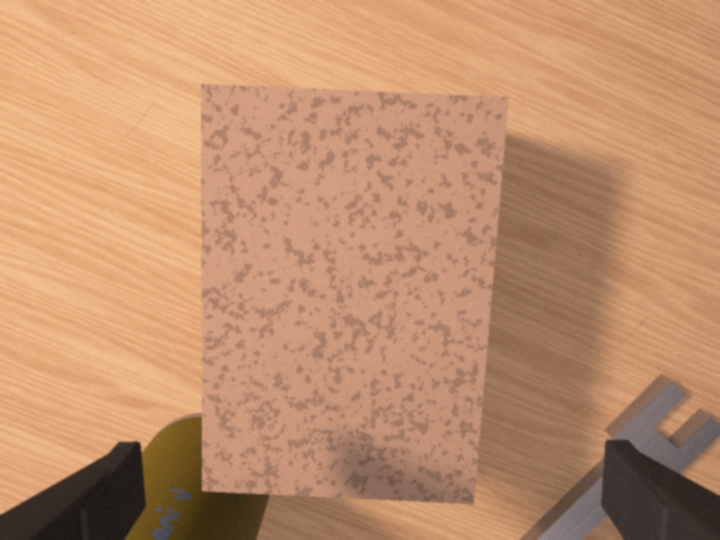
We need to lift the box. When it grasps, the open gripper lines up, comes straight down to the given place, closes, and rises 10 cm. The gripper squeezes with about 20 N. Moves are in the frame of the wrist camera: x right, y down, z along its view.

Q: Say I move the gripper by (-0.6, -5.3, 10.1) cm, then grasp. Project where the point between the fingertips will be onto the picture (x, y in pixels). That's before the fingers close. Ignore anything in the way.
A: (352, 255)

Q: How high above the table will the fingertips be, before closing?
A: 3.8 cm

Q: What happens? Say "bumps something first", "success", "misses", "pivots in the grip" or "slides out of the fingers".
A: success

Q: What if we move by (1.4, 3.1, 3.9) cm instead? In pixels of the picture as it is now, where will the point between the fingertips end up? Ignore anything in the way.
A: (416, 532)

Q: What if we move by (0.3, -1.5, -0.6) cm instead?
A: (384, 417)

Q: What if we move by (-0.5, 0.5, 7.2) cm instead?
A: (354, 417)
